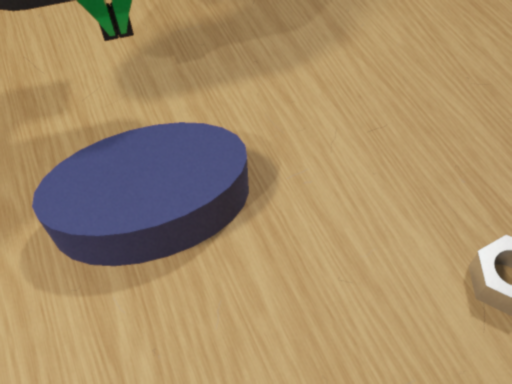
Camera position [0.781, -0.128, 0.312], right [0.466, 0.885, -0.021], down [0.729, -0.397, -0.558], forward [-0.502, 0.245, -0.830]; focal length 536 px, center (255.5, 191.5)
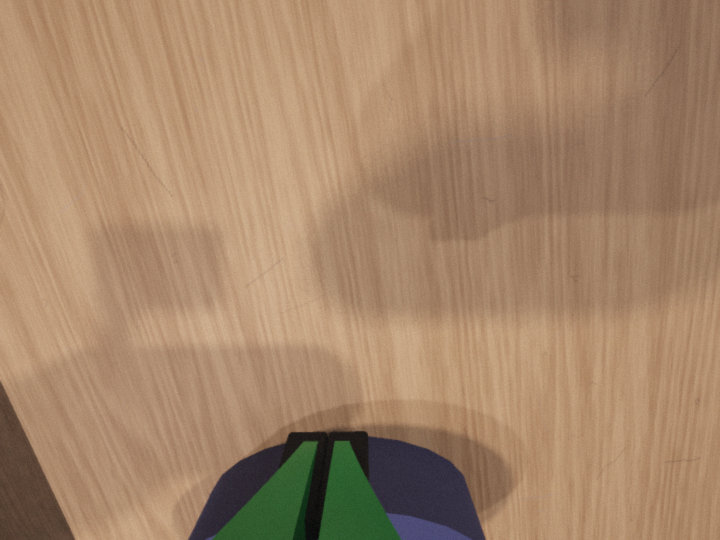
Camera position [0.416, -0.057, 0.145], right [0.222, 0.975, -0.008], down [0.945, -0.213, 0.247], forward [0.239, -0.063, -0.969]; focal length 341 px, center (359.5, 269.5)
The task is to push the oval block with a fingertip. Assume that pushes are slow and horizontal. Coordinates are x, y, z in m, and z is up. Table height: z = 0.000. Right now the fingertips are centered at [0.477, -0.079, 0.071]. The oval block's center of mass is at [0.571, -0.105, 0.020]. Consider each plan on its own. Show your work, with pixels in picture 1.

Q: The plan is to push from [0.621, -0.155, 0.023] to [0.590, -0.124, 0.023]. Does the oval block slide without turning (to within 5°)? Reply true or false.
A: Center of mass: [148, 192]
Path: [97, 286] to [129, 224]
Looking along the push, its line passes 0.001 m left of the center of mass.
That leaves almost no lever to turn it.
Answer: true

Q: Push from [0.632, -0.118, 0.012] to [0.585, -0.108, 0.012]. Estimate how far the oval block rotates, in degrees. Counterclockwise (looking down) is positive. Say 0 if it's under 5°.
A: Center of mass: [148, 192]
Path: [166, 281] to [154, 216]
The line of the push goes through the center of mass.
That leaves almost no lever to turn it.
Answer: 0

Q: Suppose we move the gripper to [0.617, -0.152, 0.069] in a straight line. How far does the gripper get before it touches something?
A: Path of the gripper's tip: [118, 35] to [78, 242]
Height above the table: 0.071 m to 0.069 m
Nothing is in the way.
Answer: All the way
